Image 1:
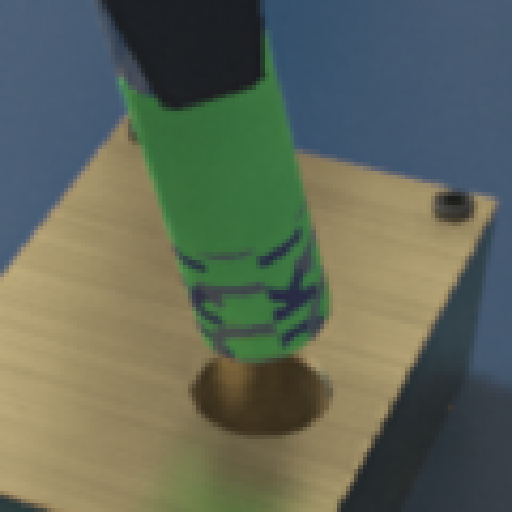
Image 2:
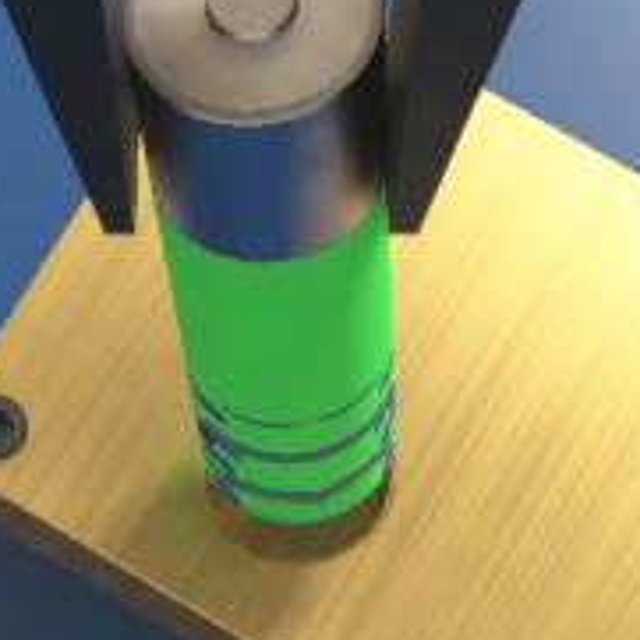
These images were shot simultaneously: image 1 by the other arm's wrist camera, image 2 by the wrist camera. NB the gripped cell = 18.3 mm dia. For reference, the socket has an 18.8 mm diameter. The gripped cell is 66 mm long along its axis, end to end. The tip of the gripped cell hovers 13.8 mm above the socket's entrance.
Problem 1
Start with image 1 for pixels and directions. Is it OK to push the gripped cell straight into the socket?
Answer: Not yet. Tilt the gripped cell's top 14° to the right and 7° away from the viewer, pivoting on its lower end. Then slide it straight in.

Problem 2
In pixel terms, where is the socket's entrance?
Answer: [260, 388]

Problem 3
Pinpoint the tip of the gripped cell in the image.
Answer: [264, 314]

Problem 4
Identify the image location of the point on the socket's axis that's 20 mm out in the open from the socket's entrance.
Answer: [267, 278]

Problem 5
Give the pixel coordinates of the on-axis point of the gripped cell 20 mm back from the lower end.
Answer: [234, 208]

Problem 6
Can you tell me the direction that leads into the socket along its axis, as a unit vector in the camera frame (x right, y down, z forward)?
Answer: [0.04, 0.72, 0.69]

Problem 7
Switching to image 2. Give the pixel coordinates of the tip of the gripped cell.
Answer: [298, 438]

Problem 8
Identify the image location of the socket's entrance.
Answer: [297, 467]

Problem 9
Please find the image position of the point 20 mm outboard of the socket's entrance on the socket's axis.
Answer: [301, 425]

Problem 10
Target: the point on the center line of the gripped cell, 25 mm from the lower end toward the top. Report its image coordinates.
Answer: [283, 305]

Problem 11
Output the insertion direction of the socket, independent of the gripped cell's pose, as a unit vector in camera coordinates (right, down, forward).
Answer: [0.00, 0.21, 0.98]

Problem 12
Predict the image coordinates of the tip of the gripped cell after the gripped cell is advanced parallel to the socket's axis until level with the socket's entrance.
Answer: [296, 466]

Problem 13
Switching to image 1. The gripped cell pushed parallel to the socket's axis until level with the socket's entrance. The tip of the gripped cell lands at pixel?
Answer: [259, 389]

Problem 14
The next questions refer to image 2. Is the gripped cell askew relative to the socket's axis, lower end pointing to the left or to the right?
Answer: Right

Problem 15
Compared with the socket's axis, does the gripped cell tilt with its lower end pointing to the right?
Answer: Yes
